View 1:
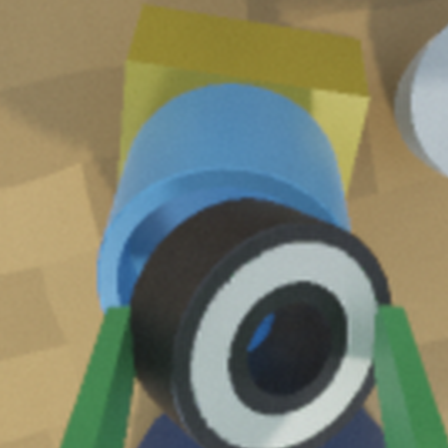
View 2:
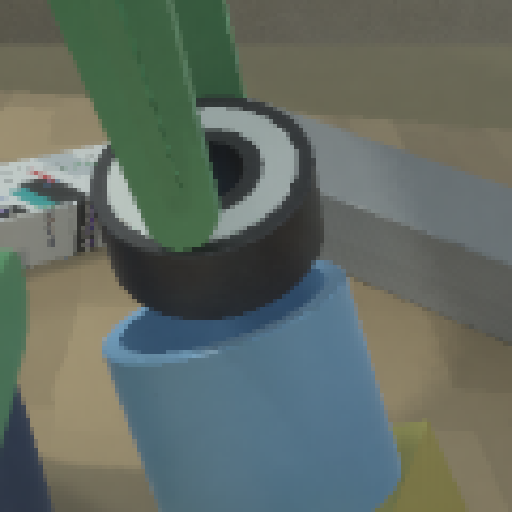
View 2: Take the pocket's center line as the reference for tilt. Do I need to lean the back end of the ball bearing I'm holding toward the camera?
No.

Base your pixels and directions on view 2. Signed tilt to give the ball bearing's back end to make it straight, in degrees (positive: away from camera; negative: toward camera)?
+33°

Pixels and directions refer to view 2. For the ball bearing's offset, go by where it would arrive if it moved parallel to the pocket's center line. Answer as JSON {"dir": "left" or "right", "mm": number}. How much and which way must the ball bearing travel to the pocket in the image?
{"dir": "left", "mm": 3}

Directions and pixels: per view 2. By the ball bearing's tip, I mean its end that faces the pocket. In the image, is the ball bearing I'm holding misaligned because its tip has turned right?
No

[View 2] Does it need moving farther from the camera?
Yes.

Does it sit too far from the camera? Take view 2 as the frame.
No.
